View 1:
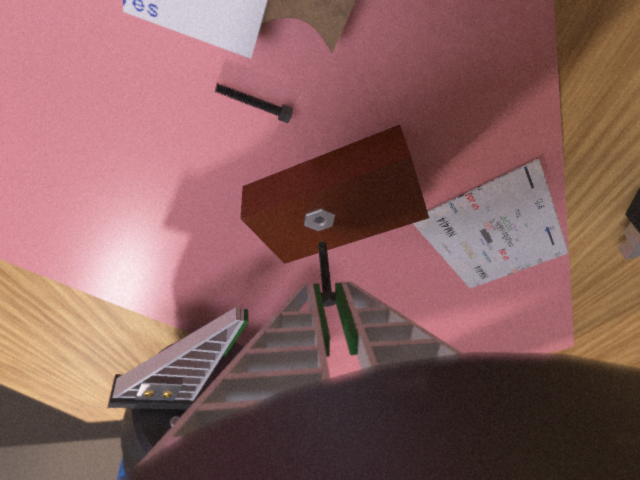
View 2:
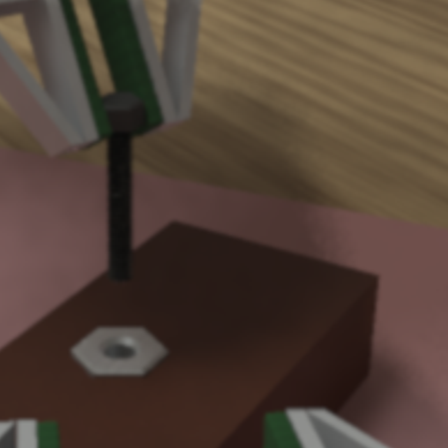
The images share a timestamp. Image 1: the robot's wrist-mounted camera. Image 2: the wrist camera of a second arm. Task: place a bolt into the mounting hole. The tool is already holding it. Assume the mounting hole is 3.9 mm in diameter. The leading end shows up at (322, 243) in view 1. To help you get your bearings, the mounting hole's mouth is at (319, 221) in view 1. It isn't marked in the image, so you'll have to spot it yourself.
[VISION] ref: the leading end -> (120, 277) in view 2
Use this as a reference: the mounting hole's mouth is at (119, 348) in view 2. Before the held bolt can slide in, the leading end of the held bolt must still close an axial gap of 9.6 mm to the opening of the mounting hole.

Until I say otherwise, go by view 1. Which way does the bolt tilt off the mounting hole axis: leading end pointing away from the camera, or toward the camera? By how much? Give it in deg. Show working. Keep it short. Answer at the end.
Leading end at (322, 243)
20 mm back along its center line: (327, 297)
If it were straight, that would be at (327, 297)
The difference has a component of 0.0 px away from the camera
At about 1.58 px/mm, that's 0.0 / 1.58 = 0.0 mm
Its rear end leans asin(0.0 / 20) = 0° that way
Final answer: 0°
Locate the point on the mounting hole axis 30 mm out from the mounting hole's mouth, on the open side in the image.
(327, 298)
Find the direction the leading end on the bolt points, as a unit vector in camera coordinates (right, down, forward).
[-0.08, -0.80, 0.60]
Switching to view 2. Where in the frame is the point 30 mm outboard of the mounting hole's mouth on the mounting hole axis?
(118, 113)
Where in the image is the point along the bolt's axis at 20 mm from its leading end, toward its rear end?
(119, 116)
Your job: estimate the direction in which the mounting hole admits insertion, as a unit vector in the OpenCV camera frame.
[-0.01, 0.88, 0.47]
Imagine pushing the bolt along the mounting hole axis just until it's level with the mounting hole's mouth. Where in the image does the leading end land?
(120, 347)
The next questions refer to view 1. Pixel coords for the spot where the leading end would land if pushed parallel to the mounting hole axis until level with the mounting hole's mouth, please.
(320, 221)
